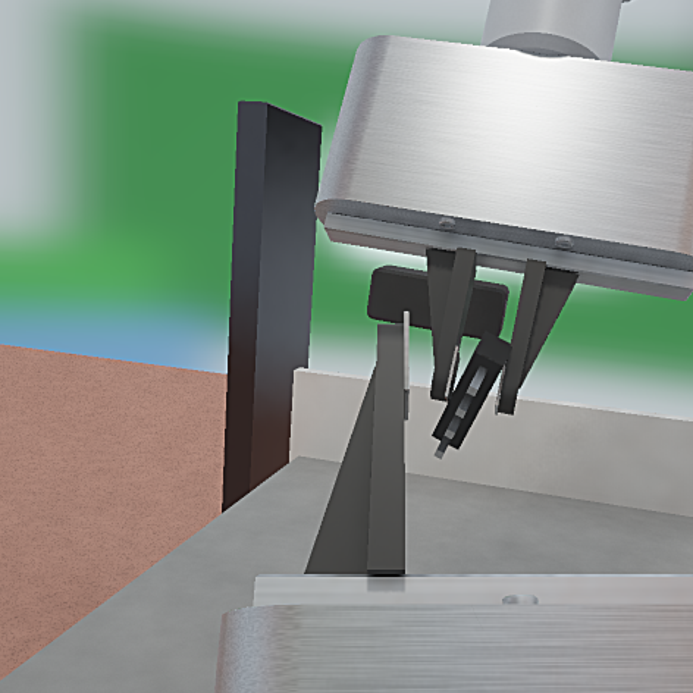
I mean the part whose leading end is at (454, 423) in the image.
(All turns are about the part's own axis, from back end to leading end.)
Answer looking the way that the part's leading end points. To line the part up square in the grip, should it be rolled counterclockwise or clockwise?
Clockwise
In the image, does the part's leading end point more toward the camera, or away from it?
Toward
